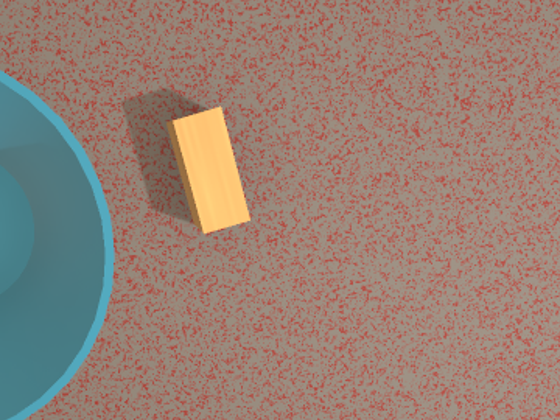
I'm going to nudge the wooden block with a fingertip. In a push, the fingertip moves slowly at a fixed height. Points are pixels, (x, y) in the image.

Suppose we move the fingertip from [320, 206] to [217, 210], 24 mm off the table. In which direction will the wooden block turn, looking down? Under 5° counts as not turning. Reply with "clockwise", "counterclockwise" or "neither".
clockwise
